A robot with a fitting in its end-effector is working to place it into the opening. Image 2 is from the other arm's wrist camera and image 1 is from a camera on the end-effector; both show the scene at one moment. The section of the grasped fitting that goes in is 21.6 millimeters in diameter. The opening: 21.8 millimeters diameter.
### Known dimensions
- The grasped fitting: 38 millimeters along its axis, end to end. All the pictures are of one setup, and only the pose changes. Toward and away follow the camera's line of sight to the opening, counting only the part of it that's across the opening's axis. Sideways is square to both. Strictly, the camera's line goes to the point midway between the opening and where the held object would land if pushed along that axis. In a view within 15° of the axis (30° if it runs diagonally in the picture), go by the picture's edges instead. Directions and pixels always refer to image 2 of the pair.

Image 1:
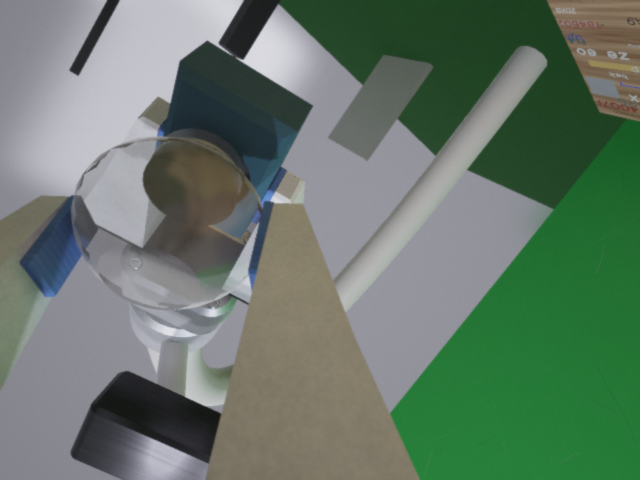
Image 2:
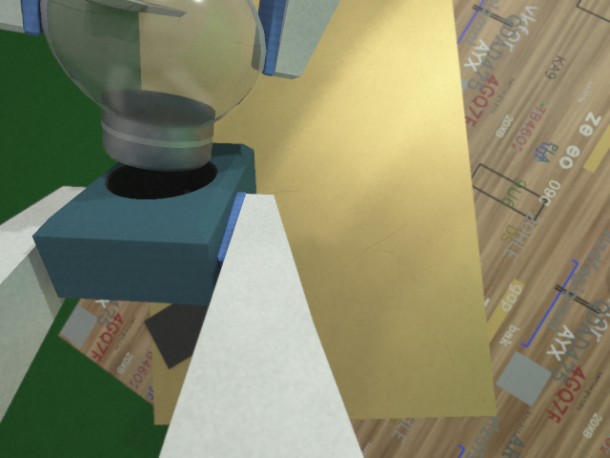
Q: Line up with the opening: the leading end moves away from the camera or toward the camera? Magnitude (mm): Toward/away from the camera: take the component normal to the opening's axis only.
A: 4.0 mm toward

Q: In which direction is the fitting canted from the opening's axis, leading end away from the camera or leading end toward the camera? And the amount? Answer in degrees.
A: 0°

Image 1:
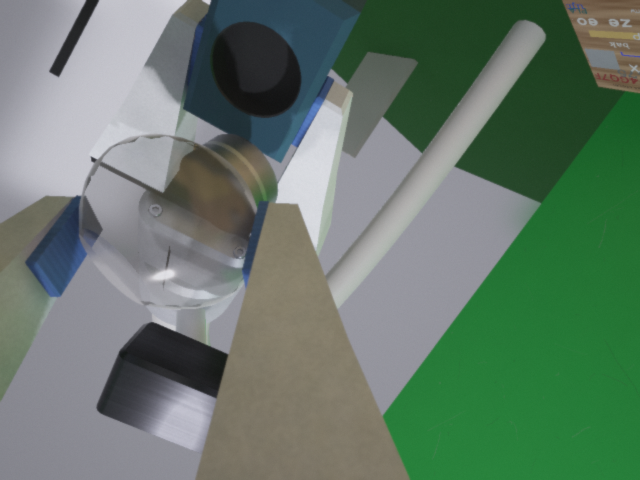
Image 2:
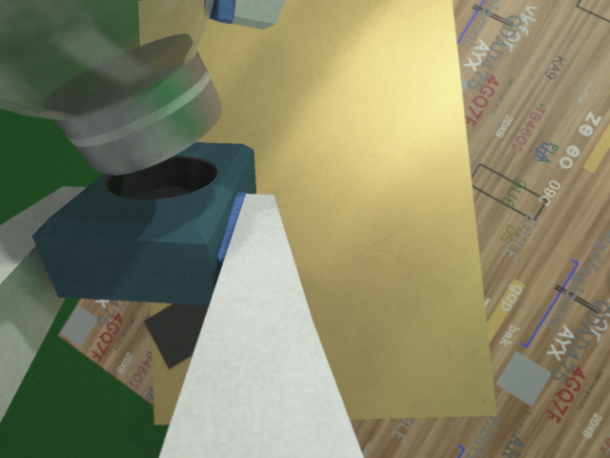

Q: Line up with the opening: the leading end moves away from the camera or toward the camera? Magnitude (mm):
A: 18.8 mm away

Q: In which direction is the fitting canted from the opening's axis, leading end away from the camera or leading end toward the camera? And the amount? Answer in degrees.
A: 1° away
